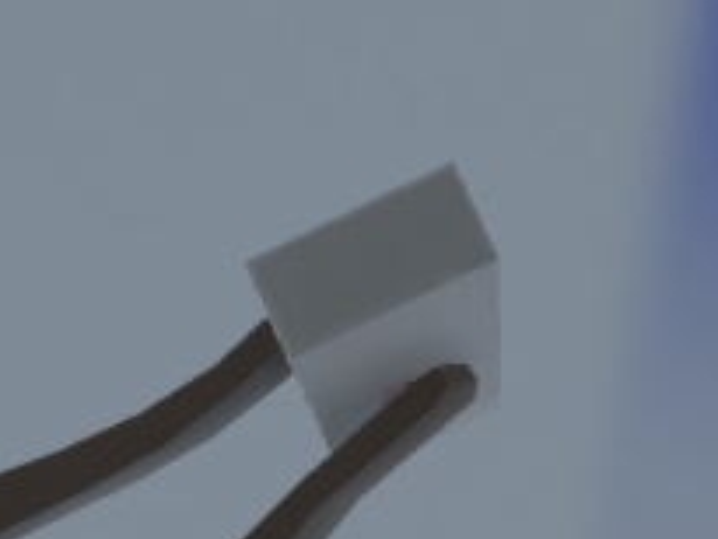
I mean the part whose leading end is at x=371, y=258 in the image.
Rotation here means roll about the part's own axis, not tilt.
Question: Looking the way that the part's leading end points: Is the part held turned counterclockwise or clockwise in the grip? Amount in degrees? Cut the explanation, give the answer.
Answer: 9° counterclockwise
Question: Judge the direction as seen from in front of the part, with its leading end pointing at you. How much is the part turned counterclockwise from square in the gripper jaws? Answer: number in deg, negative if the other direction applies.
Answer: -9
